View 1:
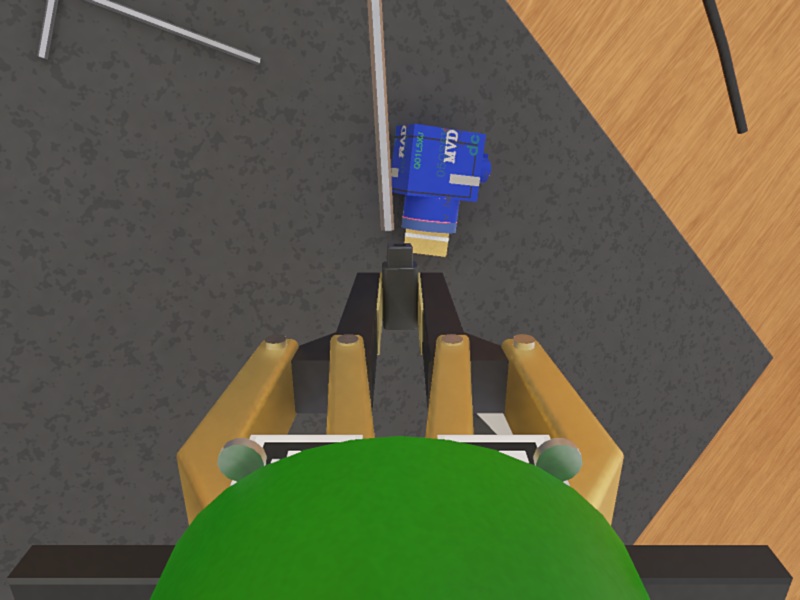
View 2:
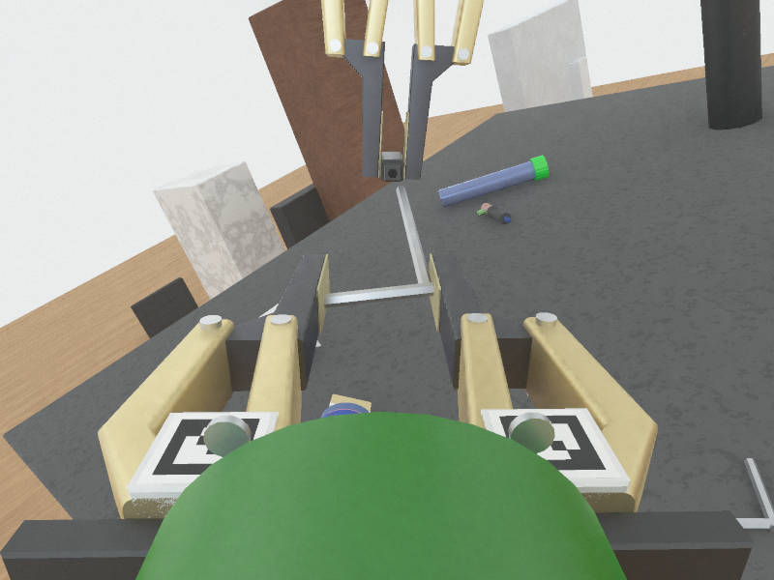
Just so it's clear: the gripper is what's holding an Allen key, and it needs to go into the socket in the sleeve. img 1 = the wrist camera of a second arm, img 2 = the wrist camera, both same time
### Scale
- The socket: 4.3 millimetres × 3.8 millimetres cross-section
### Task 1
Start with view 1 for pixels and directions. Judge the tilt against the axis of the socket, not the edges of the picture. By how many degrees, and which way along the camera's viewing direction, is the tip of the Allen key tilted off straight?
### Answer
5.4° toward the camera
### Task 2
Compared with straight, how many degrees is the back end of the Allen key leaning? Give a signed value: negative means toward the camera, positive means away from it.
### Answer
+5.4°
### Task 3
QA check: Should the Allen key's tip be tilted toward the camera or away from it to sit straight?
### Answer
The tip should be tilted 5.4° away from the camera.
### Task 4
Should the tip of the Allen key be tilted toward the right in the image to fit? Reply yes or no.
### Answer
no
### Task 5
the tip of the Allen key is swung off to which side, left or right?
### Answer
right
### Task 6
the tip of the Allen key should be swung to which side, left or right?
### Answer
left
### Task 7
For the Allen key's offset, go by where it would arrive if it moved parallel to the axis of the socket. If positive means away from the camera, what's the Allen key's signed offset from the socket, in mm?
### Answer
+5.8 mm
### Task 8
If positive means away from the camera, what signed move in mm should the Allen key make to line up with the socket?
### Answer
-5.8 mm
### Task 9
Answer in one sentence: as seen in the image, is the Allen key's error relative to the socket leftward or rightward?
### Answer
Its error is leftward.
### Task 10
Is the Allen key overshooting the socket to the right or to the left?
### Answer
left
